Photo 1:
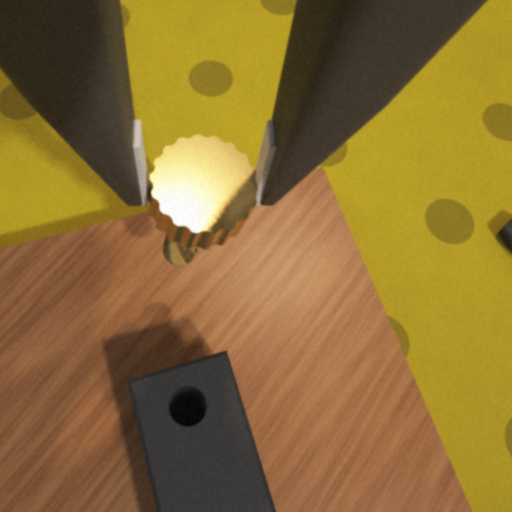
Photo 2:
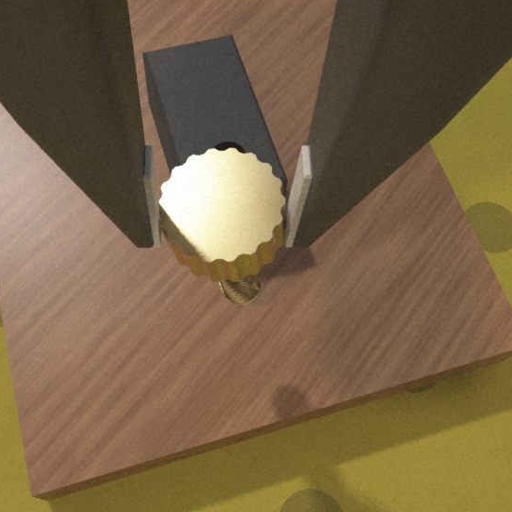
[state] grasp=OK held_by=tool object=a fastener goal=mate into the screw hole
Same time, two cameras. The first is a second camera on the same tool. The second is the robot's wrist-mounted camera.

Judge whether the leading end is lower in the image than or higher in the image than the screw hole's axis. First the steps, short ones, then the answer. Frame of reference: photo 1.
Leading end at x=179, y=250, screw hole at x=187, y=406
Gap along the axis ≈ 6.7 mm
Pushed straight in, it lands at x=179, y=257
Its miss has a component of 147.6 px up in the image
Scale that way ≈ 3.55 px/mm
Offset = 147.6 / 3.55 = 41.6 mm
Answer: higher

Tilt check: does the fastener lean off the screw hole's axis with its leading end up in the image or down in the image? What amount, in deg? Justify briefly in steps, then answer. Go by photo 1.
Leading end at x=179, y=250
30 mm back along its center line: x=195, y=207
If it were straight, that would be at x=177, y=206
The difference has a component of 0.1 px down in the image
At about 3.82 px/mm, that's 0.1 / 3.82 = 0.0 mm
Its rear end leans asin(0.0 / 30) = 0° that way
Answer: 0°

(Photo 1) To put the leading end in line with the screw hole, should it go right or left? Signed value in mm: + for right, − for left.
+3.3

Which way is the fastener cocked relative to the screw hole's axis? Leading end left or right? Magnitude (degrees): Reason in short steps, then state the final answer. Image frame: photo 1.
Leading end at x=179, y=250
30 mm back along its center line: x=195, y=207
If it were straight, that would be at x=177, y=206
The difference has a component of 17.7 px right
At about 4.2 px/mm, that's 17.7 / 4.2 = 4.2 mm
Its rear end leans asin(4.2 / 30) = 8° that way, so its leading end points left
Answer: 8° left

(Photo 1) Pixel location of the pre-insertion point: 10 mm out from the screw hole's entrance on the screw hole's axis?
x=188, y=402

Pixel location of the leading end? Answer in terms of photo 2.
x=241, y=286

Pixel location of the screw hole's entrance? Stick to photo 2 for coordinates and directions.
x=228, y=156

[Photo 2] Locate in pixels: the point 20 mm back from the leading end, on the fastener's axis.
x=233, y=254

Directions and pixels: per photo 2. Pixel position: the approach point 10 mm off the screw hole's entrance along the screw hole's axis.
x=229, y=136

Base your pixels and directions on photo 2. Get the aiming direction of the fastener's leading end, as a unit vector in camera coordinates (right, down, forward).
[0.10, 0.42, 0.90]

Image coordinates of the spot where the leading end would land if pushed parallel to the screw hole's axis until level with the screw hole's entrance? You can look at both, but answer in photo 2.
x=240, y=296
